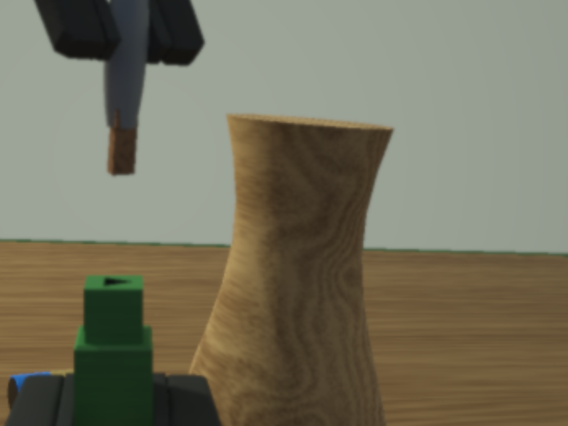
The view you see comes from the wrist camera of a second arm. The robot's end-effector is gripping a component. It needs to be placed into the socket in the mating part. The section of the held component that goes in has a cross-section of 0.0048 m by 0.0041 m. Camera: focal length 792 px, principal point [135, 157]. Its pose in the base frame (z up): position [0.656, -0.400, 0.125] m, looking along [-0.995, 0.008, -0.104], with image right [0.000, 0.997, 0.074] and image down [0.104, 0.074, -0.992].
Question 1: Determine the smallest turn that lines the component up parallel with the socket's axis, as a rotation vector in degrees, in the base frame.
[4, -1, 0]

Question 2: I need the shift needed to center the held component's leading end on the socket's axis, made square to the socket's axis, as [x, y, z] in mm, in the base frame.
[5.4, -0.5, 0.0]

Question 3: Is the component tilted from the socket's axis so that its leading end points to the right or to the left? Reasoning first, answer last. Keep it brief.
Leading end at [117, 174]
20 mm back along its center line: [125, 48]
If it were straight, that would be at [117, 48]
The difference has a component of 8.4 px to the right
At about 6.35 px/mm, that's 8.4 / 6.35 = 1.3 mm
Its back end leans asin(1.3 / 20) = 4° that way, so its leading end points to the left
Answer: Left

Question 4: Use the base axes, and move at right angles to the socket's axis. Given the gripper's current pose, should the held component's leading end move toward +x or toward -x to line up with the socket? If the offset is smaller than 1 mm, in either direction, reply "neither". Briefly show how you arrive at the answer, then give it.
Move to the right ≈ -0.6 mm, along [-0.02, 1.00, 0.07]
Move further from the camera ≈ -5.4 mm, along [-1.00, -0.02, 0.00]
x: -0.6 × -0.02 + -5.4 × -1.0 = 5.4 mm
Answer: +x

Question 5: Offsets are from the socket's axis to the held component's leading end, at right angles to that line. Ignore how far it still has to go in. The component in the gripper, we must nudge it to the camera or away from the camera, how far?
To the camera, 5.4 mm.

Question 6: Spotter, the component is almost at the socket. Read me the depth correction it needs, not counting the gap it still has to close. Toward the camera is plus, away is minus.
+5.4 mm
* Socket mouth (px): [114, 281]
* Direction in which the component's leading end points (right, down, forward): [-0.07, 0.99, 0.12]
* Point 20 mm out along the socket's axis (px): [113, 153]
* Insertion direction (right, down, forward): [0.00, 0.99, 0.10]
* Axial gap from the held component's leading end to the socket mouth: 16.2 mm
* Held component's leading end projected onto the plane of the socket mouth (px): [118, 273]
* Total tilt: 4 degrees
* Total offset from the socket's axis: 5.5 mm
